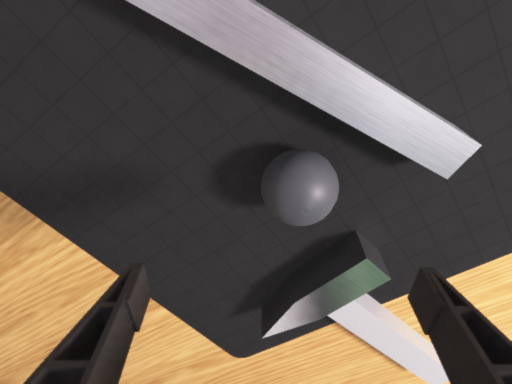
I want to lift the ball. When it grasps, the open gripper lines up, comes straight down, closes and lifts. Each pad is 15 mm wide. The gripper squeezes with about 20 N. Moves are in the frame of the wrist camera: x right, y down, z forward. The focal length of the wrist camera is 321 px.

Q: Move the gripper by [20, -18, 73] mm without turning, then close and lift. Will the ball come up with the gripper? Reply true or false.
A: false
